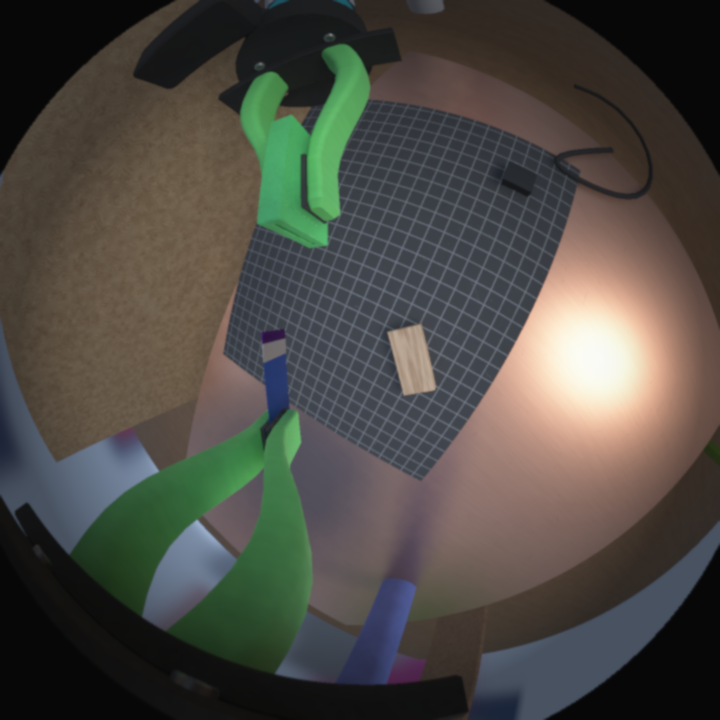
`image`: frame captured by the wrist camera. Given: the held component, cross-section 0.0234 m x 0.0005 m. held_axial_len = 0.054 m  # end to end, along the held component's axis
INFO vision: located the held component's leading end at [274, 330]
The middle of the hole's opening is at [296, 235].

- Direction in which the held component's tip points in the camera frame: [-0.01, -0.99, -0.16]
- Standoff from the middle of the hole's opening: 30.0 mm
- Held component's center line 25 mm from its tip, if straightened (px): [278, 395]
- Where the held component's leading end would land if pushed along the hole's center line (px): [274, 249]

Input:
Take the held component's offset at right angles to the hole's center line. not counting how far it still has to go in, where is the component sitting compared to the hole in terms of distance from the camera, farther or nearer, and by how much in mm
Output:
farther, 16.2 mm

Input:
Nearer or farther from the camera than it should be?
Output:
farther

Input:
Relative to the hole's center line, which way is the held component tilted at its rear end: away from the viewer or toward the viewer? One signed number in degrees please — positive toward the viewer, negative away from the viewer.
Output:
1

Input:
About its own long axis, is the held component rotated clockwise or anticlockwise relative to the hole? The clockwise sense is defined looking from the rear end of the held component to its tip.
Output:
Clockwise

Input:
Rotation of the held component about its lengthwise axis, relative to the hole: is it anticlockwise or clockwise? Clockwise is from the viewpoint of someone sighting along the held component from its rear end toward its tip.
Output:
Clockwise
